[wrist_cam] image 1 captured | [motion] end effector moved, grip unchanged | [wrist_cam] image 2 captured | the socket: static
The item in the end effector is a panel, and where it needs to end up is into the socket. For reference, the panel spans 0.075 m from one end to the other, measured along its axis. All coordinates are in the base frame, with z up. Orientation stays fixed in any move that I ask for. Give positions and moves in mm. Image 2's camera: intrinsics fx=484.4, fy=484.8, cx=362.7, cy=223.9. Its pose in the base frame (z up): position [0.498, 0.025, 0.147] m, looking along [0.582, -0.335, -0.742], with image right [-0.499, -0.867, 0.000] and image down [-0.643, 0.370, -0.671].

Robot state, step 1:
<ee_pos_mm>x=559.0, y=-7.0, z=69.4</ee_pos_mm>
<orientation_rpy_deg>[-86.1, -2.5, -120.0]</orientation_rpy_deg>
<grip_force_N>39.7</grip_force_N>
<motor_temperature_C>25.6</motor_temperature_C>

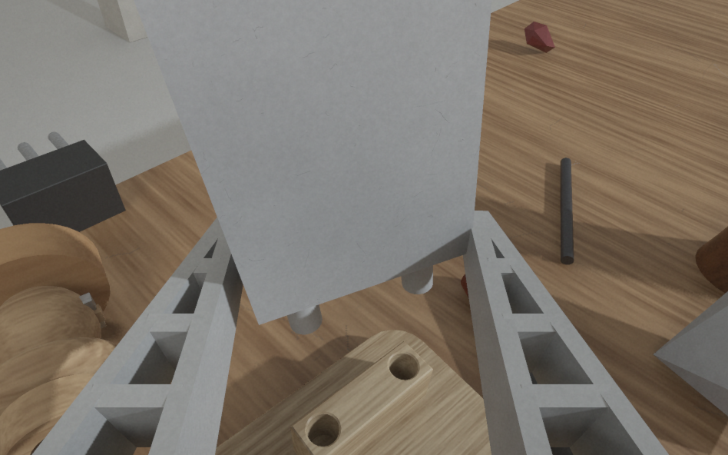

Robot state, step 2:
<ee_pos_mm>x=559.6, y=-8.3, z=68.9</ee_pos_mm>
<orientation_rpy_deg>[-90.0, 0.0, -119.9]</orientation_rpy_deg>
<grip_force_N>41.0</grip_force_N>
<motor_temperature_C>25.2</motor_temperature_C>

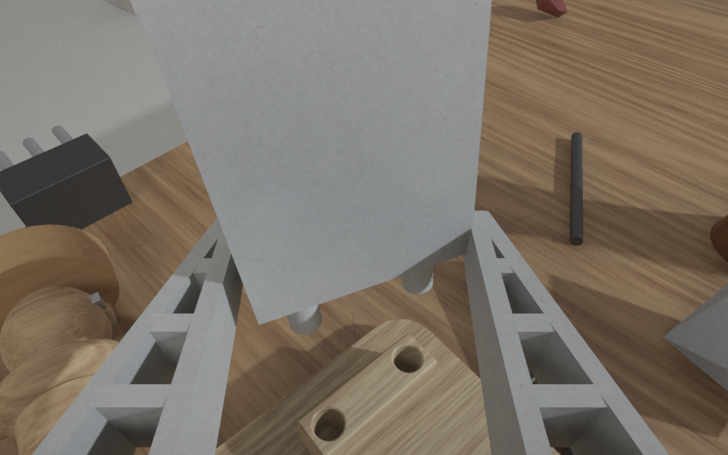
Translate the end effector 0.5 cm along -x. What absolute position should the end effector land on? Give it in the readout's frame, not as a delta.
x=554.6, y=-8.3, z=68.9

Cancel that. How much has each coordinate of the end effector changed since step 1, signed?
x=0.6, y=-1.3, z=-0.5

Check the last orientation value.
[-90.0, 0.0, -119.9]
